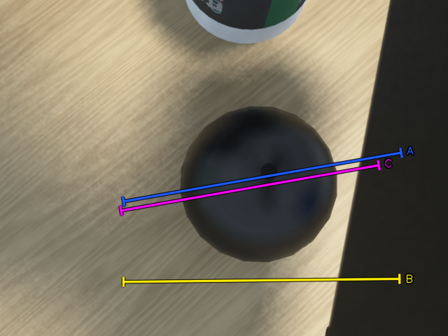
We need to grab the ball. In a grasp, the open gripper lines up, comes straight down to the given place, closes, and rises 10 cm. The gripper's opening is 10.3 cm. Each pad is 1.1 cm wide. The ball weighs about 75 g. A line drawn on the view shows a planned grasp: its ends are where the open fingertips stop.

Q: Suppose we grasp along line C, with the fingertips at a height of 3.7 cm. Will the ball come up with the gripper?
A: Yes
